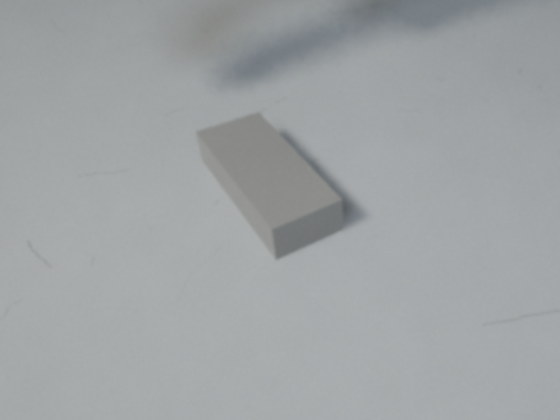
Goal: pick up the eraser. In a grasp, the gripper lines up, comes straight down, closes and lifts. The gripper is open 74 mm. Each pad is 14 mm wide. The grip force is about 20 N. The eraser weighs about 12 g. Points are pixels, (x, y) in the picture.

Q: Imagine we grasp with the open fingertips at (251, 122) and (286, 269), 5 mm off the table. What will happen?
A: It's held firmly, and lifts cleanly.
